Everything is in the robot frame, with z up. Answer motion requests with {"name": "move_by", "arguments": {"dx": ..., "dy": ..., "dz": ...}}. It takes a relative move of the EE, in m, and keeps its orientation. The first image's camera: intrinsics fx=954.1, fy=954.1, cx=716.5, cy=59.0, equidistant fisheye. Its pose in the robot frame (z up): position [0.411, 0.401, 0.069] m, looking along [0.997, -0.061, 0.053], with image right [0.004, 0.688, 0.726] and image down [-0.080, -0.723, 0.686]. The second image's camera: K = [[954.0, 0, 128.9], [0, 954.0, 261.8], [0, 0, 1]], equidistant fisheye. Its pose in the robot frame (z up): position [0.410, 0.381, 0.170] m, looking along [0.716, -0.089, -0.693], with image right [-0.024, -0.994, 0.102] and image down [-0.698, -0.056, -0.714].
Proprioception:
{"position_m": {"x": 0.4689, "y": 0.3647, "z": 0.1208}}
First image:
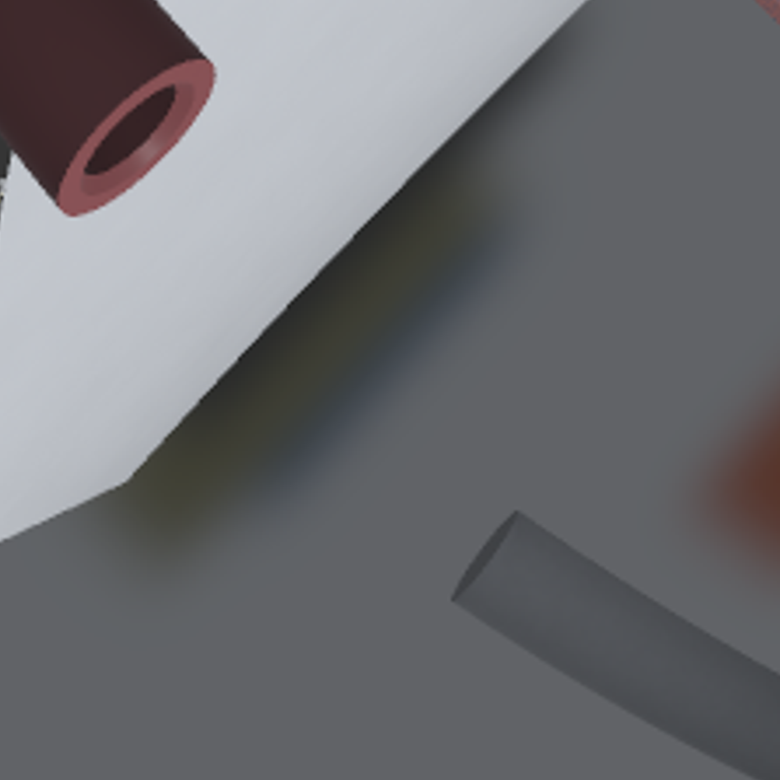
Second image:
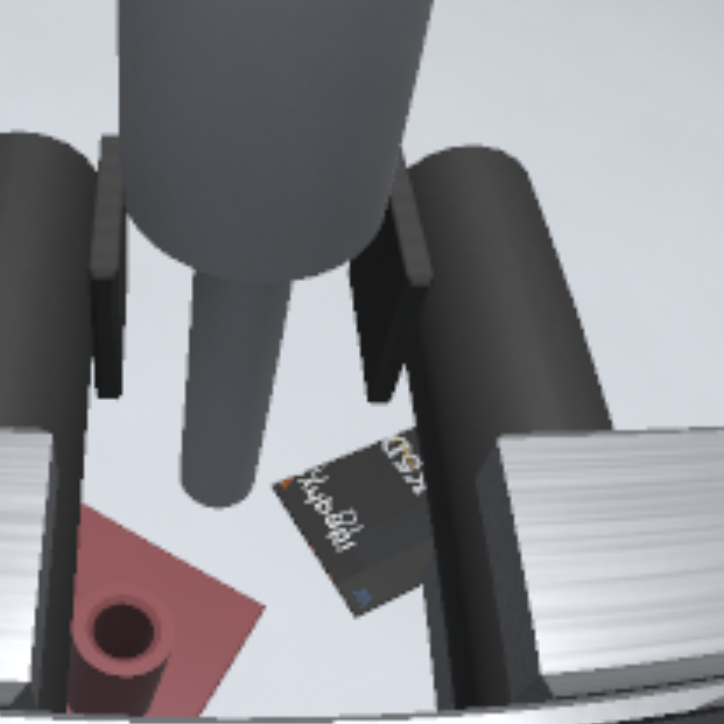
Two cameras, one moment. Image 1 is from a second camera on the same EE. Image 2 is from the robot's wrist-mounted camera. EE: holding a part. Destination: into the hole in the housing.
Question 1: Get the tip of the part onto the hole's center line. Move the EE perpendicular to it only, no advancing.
{"name": "move_by", "arguments": {"dx": -0.0025, "dy": 0.0068, "dz": 0.0000}}
